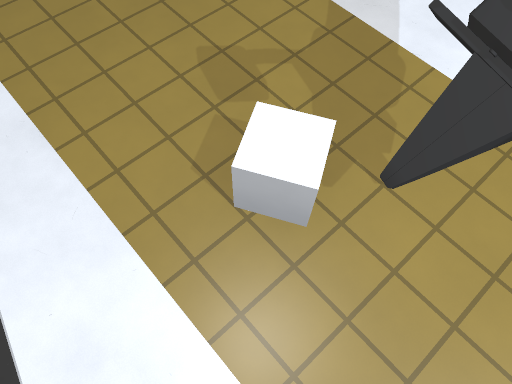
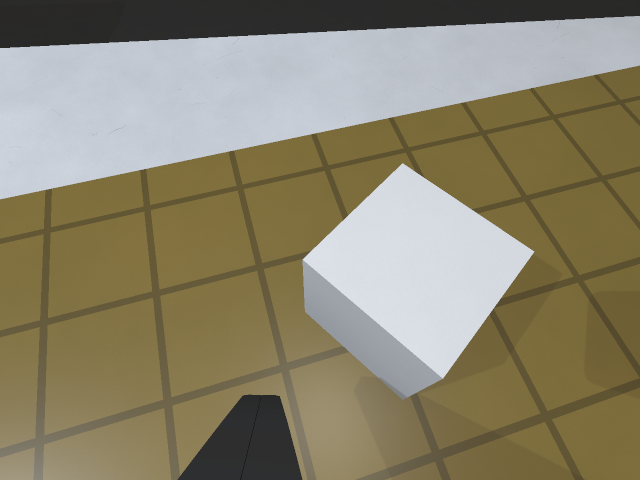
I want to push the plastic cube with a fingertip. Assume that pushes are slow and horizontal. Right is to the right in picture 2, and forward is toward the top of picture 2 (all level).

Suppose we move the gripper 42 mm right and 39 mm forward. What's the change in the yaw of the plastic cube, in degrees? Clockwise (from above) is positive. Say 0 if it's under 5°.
0
